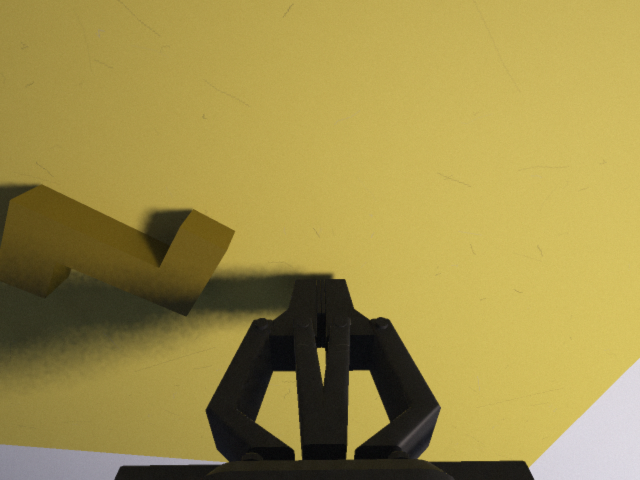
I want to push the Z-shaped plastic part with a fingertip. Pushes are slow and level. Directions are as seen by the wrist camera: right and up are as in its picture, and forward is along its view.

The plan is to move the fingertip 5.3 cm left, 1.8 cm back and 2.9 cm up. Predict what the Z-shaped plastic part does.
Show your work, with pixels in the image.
The push goes from (320, 296) to (188, 232).
In the image, it goes mostly left.
The center of mass is at (118, 254). Projected to the push's height, it's at (121, 250).
The push's line passes above the center of mass.
Pushing left, above the center of mass, turns it counterclockwise.
Answer: It slides, and turns counterclockwise by about 20° (seen from above).
